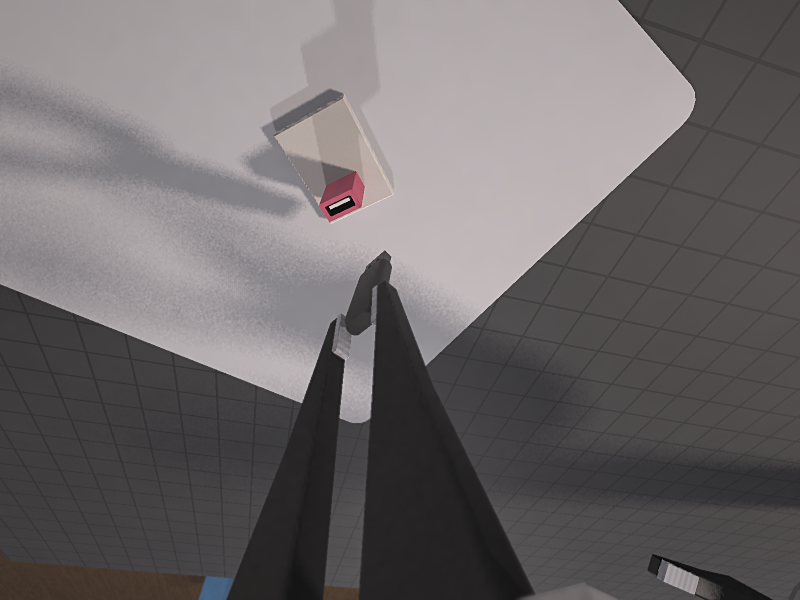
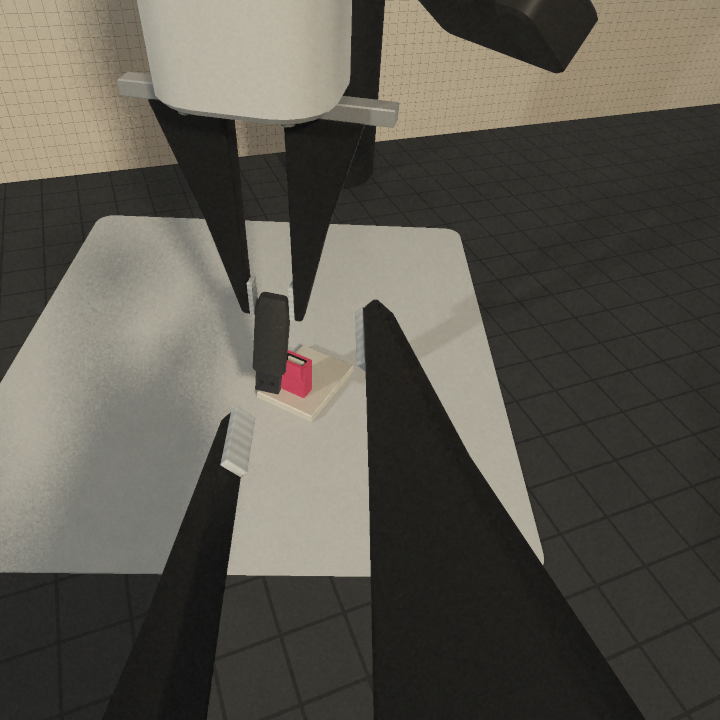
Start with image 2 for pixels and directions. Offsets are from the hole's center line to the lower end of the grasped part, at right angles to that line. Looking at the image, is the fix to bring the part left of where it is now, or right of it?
The fix is to bring it right.

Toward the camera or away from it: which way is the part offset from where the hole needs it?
Toward

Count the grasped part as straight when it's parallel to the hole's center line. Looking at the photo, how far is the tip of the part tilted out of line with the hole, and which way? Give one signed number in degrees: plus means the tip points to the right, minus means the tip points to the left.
-5.6°

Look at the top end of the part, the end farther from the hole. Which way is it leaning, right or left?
Right

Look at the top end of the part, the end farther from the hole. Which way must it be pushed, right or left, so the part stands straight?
Left

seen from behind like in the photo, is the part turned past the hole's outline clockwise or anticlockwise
anticlockwise

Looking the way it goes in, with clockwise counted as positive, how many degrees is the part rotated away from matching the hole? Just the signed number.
-17.7

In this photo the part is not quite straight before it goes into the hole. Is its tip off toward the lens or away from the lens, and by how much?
Toward the lens, 7.8°
